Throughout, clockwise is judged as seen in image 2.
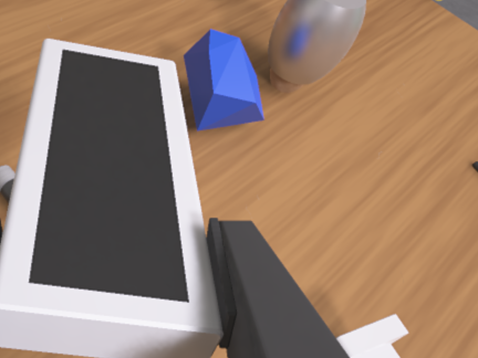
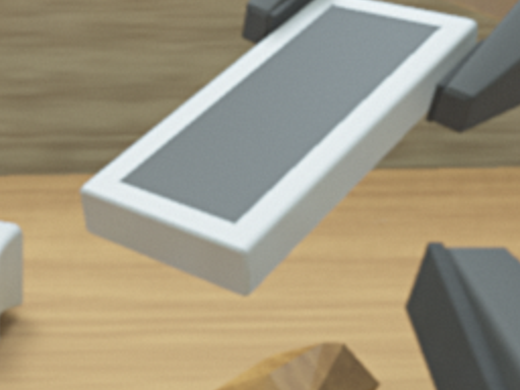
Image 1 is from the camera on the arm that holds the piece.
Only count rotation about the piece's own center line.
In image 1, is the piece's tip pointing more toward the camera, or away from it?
away
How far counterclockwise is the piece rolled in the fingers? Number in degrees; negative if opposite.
+11
